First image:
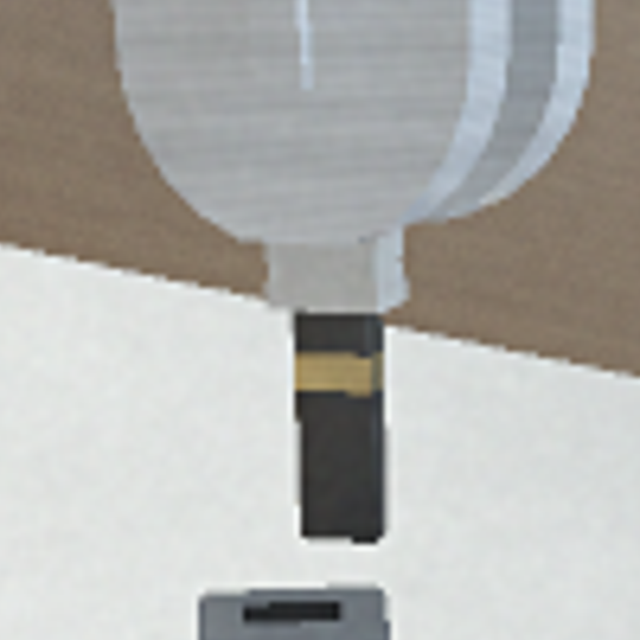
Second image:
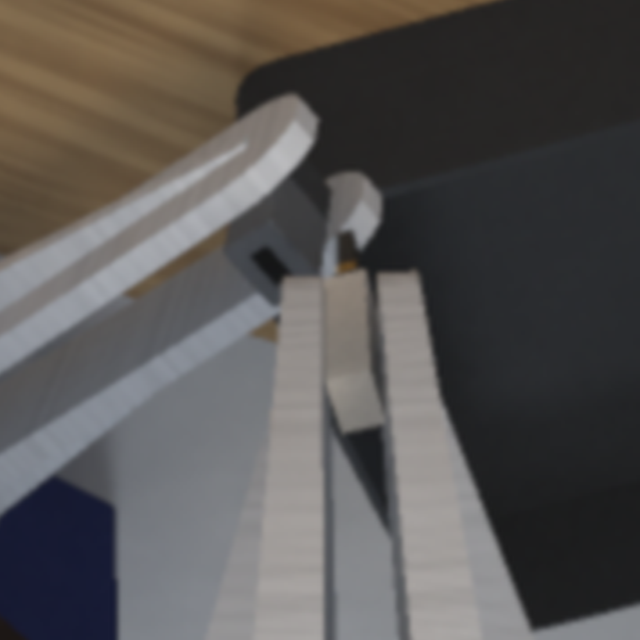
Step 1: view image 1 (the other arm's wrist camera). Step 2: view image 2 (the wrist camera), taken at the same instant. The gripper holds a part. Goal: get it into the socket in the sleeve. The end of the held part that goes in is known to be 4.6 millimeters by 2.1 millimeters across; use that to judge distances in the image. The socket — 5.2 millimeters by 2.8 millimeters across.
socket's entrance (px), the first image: (292, 612)
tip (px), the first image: (344, 536)
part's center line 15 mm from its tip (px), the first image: (335, 269)
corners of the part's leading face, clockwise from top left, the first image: (299, 538), (313, 528), (390, 534), (376, 544)
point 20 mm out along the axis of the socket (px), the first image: (278, 237)
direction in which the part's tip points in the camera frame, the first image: [0.03, 0.99, 0.16]
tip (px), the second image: (349, 247)
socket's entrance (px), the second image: (271, 266)
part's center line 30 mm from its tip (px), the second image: (355, 384)
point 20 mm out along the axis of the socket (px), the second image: (253, 360)
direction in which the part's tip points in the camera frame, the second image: [-0.04, -0.26, 0.96]
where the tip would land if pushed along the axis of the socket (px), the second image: (349, 244)
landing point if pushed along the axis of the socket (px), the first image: (345, 547)

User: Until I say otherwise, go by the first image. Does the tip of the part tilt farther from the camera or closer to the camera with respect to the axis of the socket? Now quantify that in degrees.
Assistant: closer, 5°

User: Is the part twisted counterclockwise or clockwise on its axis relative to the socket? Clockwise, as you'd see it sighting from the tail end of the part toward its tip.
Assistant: clockwise

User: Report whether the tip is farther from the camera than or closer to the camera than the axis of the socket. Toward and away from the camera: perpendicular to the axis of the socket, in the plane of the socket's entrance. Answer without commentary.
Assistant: farther
